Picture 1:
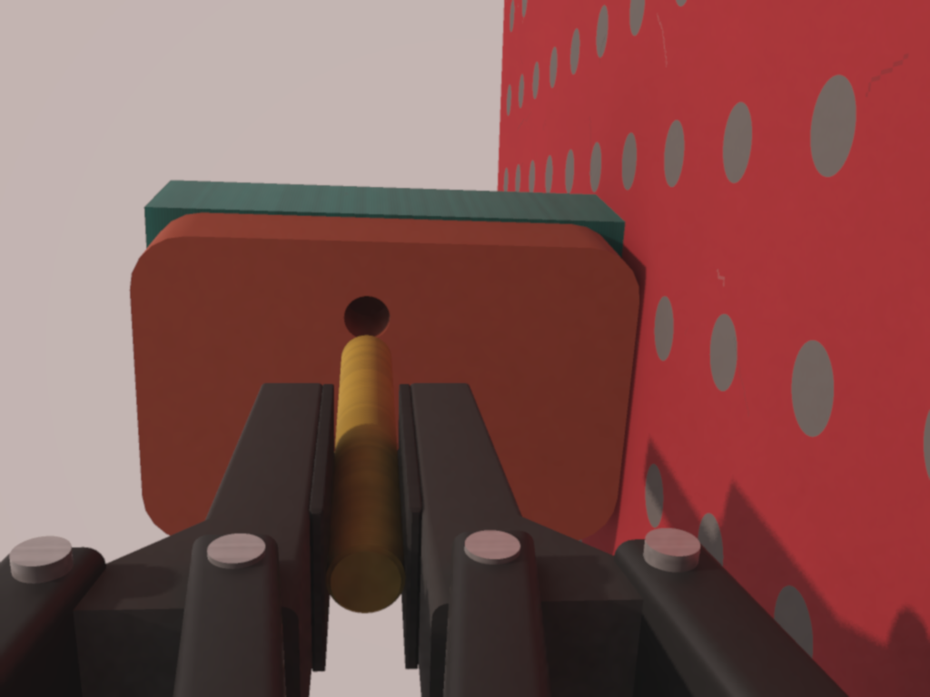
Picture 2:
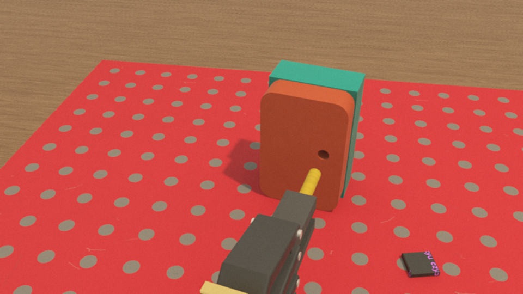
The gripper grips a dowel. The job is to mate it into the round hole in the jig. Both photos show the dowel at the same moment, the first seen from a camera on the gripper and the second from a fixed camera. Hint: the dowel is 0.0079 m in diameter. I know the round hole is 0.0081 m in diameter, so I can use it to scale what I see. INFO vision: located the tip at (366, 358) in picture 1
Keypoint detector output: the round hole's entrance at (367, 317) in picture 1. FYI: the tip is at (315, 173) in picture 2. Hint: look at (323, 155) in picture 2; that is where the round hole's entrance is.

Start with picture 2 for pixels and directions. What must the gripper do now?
It's lined up and straight, so slide it straight in.
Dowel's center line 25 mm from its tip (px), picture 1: (366, 421)
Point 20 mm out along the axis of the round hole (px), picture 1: (366, 356)
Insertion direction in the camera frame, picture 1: [-0.09, -0.34, 0.94]
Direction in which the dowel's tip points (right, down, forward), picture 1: [-0.09, -0.34, 0.94]
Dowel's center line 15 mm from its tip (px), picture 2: (308, 187)
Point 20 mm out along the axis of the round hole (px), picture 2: (315, 172)
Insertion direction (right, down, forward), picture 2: [0.34, -0.54, 0.77]
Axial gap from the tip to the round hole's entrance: 20.7 mm
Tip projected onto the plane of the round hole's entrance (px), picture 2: (323, 155)
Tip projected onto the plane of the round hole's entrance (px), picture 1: (366, 317)
